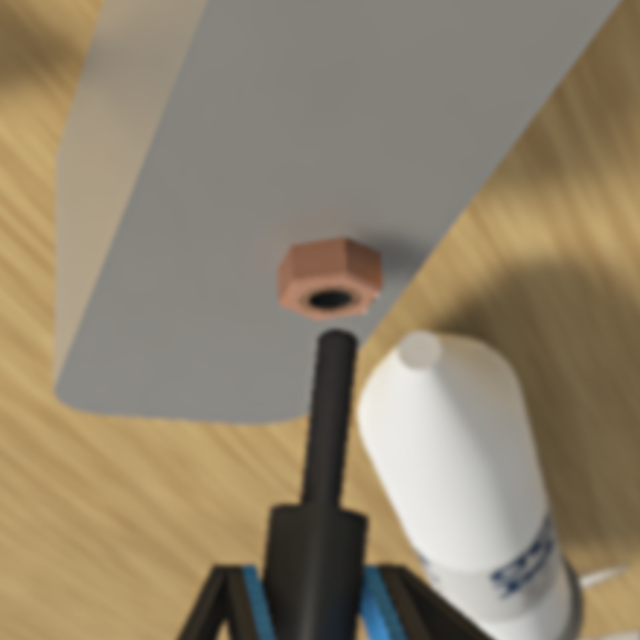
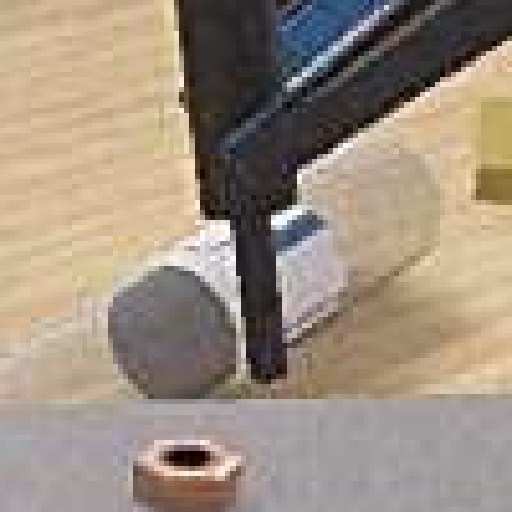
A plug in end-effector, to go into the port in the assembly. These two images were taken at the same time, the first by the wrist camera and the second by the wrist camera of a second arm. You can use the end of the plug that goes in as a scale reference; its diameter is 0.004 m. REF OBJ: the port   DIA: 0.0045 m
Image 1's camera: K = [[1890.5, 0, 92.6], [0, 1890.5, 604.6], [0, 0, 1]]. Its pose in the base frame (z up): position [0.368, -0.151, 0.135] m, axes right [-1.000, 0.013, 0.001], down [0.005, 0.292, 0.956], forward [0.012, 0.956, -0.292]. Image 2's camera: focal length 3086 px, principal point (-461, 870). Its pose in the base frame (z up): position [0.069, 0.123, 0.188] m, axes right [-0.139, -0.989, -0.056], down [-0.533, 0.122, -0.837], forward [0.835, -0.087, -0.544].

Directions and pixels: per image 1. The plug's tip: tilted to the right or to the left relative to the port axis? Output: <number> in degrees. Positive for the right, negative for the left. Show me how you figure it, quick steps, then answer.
Tip at (339, 333)
20 mm back along its center line: (317, 535)
If it were straight, that would be at (347, 528)
The difference has a component of 30.6 px to the left
At about 10.67 px/mm, that's 30.6 / 10.67 = 2.9 mm
Its rear end leans asin(2.9 / 20) = 8° that way, so its tip points to the right
So: 8
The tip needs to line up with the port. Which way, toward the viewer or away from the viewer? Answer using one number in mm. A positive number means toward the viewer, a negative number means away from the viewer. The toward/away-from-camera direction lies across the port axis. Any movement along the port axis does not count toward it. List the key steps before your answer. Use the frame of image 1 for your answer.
Image 1: tip at (339, 333), port at (330, 299)
Image 2: tip at (269, 378), port at (187, 457)
Let g be the gap along the axis, d the offset away from image 1's camera, and s the offset to the right in image 1
s ≈ 0.7 mm
In image 1 it looks 3.3 mm out along the axis: 0.9 g + 0.44 d = 3.3
In image 2 it looks 7.6 mm across the axis (right is positive): -0.89 d + 0.45 s = 7.6
Solving: g = 7.7 mm, d = -8.2 mm
So: -8.2
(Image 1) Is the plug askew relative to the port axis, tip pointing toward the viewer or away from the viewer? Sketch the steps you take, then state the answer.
If it were straight, the plug would be seen about 65° from end-on
It's seen about 72° from end-on
Its rear end leans 72 - 65 = 7° away from the viewer, so its tip points toward the viewer
So: Toward
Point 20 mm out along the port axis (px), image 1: (338, 483)
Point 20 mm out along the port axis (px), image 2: (199, 273)
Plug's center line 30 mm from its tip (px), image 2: (235, 86)
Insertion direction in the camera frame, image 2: [0.06, 0.84, 0.54]
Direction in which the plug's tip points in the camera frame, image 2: [0.21, 0.87, 0.44]
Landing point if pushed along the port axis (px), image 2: (263, 447)
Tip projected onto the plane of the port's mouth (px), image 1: (336, 262)
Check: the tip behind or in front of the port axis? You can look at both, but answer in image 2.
Behind
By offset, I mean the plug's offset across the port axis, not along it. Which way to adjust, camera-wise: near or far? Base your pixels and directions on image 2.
Near.
